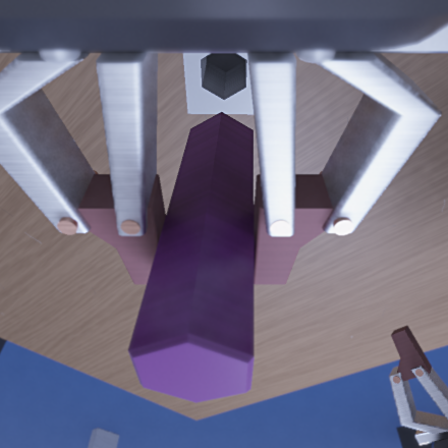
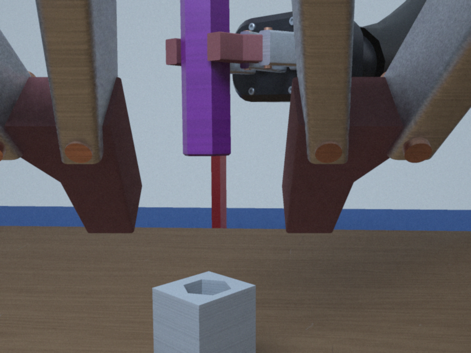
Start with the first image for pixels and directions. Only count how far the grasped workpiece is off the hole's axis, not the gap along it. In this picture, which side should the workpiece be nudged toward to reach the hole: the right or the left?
It should be nudged toward the left.
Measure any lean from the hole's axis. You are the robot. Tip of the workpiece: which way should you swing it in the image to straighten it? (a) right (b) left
b
